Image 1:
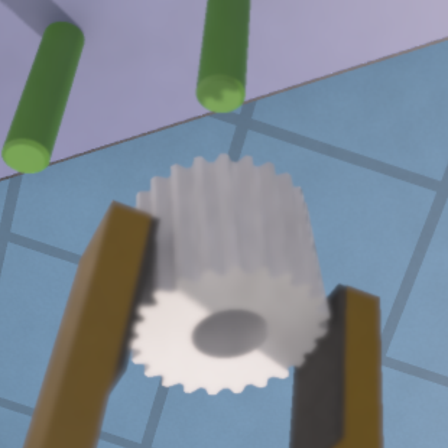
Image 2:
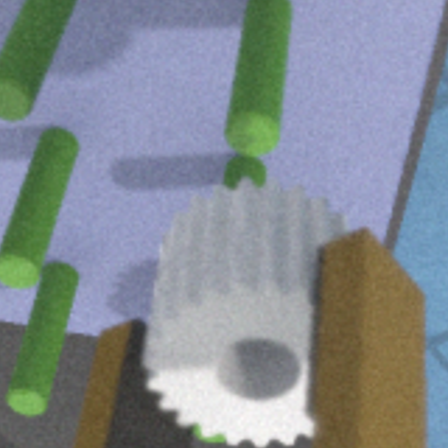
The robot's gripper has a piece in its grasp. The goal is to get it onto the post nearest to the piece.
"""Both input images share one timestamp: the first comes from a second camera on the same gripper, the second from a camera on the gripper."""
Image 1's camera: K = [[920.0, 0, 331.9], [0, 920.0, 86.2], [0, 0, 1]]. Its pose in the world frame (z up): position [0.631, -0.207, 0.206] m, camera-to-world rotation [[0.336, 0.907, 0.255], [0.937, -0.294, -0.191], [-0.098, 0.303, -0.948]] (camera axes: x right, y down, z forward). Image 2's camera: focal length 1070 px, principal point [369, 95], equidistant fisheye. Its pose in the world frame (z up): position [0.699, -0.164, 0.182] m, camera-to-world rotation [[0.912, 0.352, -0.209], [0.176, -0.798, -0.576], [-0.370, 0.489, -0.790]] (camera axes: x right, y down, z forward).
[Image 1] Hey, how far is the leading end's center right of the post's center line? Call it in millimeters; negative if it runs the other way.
1.2
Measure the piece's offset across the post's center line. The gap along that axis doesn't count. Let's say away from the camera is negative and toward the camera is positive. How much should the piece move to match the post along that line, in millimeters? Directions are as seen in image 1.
+2.5 mm
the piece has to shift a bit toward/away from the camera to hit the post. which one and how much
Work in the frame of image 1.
toward, 2.5 mm
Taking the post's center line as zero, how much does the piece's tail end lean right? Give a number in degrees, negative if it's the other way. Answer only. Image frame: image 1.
7
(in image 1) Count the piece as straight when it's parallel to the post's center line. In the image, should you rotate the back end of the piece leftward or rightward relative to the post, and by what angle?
Leftward, 7°
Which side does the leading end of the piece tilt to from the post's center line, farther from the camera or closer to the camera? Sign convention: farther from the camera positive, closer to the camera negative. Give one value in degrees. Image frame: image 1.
2
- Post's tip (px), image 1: [220, 96]
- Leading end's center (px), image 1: [219, 220]
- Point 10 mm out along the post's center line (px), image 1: [216, 145]
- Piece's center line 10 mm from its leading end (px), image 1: [225, 283]
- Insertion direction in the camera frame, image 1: [-0.04, -0.62, 0.78]
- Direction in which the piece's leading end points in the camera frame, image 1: [-0.17, -0.61, 0.78]
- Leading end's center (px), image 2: [261, 261]
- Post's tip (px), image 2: [251, 137]
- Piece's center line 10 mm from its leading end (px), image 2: [259, 321]
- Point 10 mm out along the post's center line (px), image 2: [244, 190]
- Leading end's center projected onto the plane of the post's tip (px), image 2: [273, 141]
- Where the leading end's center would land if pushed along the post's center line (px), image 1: [227, 111]
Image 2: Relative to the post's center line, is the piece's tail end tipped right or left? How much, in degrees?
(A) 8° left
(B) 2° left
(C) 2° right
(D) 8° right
C
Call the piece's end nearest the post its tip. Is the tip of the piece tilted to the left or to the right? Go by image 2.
The tip is tilted to the left.
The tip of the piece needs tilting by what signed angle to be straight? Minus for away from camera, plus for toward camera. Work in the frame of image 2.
+7°
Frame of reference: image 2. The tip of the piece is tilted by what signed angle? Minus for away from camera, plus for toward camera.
-7°
